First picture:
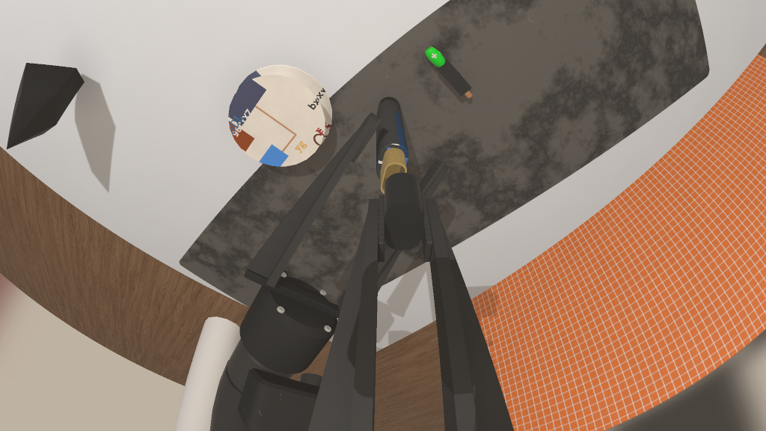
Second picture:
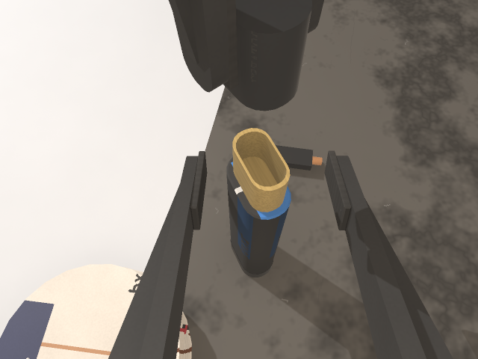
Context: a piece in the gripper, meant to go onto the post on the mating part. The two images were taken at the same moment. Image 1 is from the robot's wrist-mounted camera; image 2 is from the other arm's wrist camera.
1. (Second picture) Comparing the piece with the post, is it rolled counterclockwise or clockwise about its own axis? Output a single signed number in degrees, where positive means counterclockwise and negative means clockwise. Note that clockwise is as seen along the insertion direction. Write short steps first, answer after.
Across its leading end, its midline runs from (225, 87) to (275, 56)
Matched to the post, that would run from (221, 82) to (279, 60)
So it's rolled about 11° counterclockwise
Answer: 11
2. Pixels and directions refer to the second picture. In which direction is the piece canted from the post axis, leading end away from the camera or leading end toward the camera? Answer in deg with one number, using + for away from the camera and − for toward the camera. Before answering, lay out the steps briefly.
If it were straight, the piece would be seen about 43° from end-on
It's seen about 43° from end-on
Its back end leans 43 - 43 = 0°
Answer: 0
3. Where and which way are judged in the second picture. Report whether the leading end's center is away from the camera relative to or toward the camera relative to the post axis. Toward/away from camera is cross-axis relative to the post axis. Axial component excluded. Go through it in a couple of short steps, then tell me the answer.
The second picture: leading end at (250, 71), post at (260, 158)
The first picture: leading end at (401, 195), post at (393, 179)
Let g be the gap along the axis, d the offset away from the second picture's camera, and s the offset to the right in the second picture
s ≈ -4.1 mm
In the second picture it looks 20.6 mm out along the axis: 0.51 g + 0.86 d + 0.03 s = 20.6
In the first picture it looks 7.7 mm out along the axis: 0.56 g - 0.58 d + 0.59 s = 7.7
Solving: g = 26.7 mm, d = 8.3 mm
Answer: away
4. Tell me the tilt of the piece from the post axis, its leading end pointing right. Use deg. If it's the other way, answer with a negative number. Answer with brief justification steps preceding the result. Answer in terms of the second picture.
Leading end at (250, 71)
10 mm back along its center line: (251, 39)
If it were straight, that would be at (252, 38)
The difference has a component of 0.9 px left
At about 4.57 px/mm, that's 0.9 / 4.57 = 0.2 mm
Its back end leans asin(0.2 / 10) = 1° that way, so its leading end points right
Answer: 1
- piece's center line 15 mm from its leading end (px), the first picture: (402, 216)
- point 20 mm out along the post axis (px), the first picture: (395, 202)
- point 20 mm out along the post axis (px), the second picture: (264, 116)
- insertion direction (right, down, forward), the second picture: [0.01, 0.46, 0.89]
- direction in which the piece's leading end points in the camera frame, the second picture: [0.04, 0.45, 0.89]
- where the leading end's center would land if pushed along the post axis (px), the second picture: (248, 134)
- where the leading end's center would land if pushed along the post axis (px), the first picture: (398, 165)
